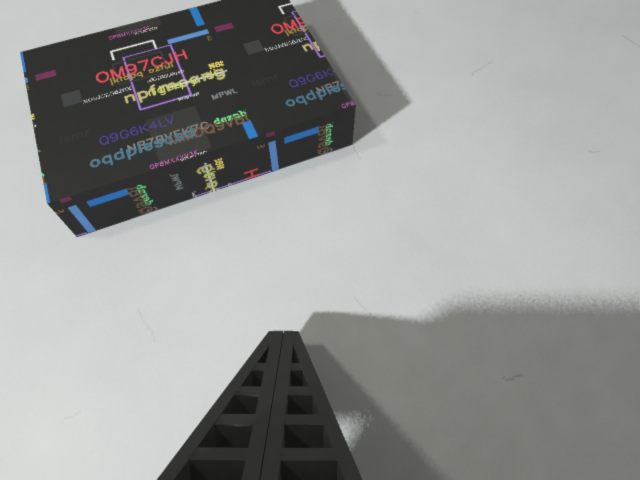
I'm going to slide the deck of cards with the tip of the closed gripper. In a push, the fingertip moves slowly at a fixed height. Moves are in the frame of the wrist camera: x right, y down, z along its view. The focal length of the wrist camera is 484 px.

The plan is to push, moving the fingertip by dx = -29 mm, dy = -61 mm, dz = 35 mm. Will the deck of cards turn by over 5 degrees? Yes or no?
No
